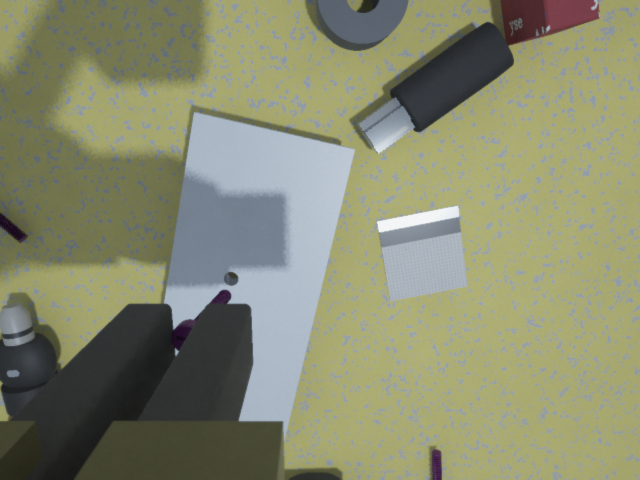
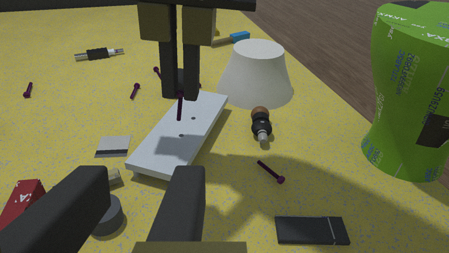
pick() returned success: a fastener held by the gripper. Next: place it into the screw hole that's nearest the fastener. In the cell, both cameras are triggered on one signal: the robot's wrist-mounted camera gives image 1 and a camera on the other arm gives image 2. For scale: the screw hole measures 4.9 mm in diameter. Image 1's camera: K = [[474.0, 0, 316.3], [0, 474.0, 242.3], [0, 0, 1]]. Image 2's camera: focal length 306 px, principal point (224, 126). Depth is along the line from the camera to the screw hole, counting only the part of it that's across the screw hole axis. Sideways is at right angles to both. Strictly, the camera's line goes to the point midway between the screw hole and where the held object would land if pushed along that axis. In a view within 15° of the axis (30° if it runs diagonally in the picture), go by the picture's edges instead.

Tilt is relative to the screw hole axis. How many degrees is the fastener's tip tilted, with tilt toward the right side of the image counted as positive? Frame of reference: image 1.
8°

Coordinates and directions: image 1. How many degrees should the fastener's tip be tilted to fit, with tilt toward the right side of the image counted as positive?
-8°

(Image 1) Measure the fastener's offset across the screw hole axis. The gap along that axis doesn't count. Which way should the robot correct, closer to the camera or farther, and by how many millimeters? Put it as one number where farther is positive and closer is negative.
+1.9 mm

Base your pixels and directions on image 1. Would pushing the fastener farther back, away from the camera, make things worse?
No
